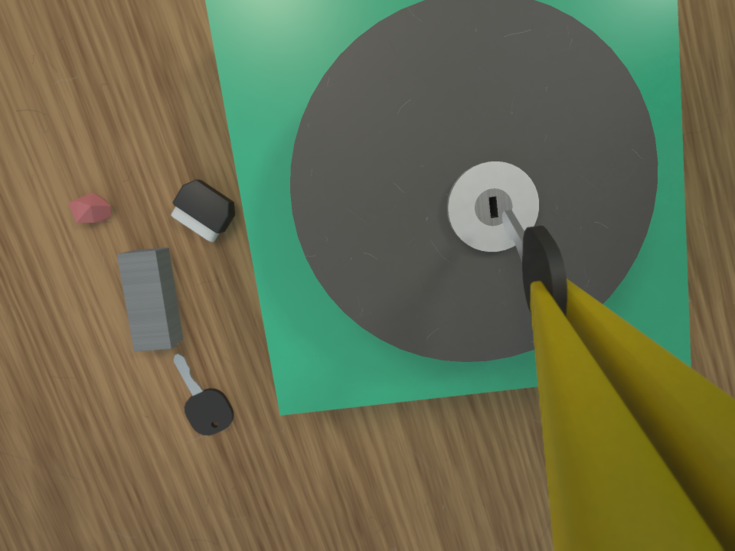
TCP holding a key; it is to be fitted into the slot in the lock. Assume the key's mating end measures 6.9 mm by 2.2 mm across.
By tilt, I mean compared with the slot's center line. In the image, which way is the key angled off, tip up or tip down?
Tip up

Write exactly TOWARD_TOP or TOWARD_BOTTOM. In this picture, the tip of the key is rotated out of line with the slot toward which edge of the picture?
TOWARD_TOP

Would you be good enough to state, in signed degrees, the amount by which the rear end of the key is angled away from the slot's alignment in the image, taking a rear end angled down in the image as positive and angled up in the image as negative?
+22°

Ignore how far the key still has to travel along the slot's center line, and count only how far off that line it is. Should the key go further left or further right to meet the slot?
left

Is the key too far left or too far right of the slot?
right

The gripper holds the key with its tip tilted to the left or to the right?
The tip is tilted to the left.

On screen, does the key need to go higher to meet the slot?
Yes

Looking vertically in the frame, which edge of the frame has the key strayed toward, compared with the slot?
The bottom edge
